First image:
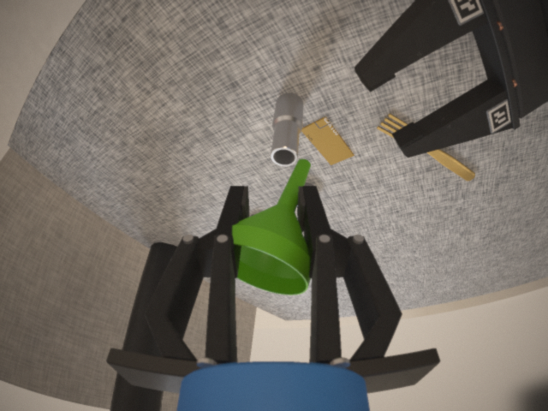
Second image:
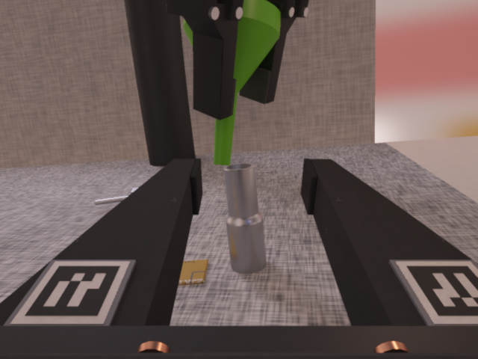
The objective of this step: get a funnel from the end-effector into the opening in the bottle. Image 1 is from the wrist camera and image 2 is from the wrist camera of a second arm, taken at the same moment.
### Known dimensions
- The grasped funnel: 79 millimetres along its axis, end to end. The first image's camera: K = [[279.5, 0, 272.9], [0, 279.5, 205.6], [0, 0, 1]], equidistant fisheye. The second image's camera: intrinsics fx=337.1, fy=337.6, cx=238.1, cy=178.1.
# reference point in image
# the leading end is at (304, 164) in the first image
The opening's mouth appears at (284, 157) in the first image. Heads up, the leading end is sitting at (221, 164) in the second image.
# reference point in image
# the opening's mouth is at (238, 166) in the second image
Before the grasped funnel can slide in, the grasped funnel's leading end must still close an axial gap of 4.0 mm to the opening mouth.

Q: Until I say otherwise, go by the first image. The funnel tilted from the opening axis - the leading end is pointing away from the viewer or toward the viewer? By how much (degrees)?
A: 1 degree away
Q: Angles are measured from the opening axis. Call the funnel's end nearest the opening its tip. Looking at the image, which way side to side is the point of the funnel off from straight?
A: Right
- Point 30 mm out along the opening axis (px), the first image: (280, 193)
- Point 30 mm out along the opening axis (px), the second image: (233, 113)
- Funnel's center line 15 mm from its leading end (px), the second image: (223, 137)
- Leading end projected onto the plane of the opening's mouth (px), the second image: (222, 171)
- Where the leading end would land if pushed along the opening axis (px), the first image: (304, 159)
